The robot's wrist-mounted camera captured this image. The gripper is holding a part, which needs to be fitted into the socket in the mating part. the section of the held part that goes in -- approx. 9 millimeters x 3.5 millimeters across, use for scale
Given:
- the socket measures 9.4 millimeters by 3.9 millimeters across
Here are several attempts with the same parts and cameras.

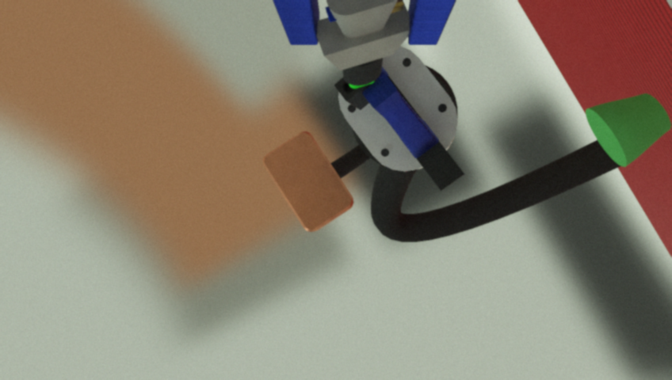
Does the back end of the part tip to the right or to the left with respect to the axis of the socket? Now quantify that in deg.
12 deg right
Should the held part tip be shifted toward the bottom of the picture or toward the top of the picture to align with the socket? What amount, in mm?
2.9 mm up
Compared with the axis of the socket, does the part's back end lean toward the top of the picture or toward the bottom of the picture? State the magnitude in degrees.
20 deg up
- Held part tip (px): (362, 81)
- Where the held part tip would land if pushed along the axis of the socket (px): (369, 88)

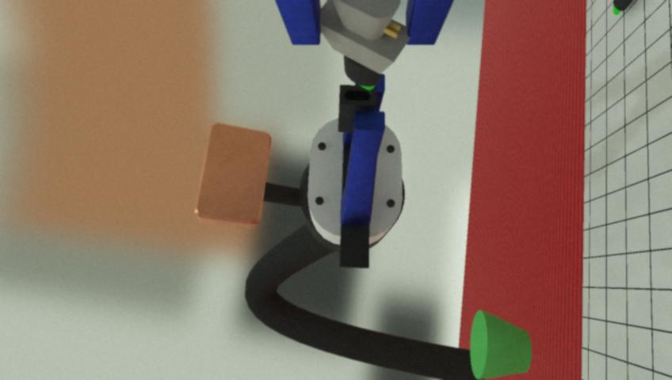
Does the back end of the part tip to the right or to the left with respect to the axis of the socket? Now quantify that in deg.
4 deg left
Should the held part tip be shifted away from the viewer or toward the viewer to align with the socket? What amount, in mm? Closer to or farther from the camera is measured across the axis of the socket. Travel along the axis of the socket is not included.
1.5 mm away
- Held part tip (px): (362, 81)
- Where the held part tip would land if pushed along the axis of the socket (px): (359, 99)

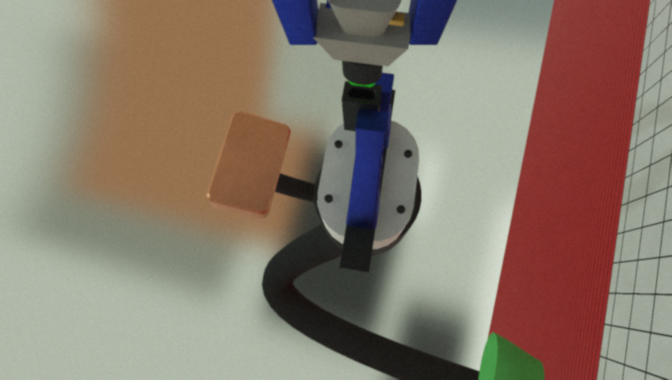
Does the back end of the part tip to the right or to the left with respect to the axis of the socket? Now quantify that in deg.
0 deg
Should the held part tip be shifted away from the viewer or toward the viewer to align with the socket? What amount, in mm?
0.0 mm
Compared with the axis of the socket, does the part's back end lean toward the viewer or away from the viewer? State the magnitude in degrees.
0 deg
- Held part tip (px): (361, 81)
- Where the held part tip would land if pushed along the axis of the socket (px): (361, 92)
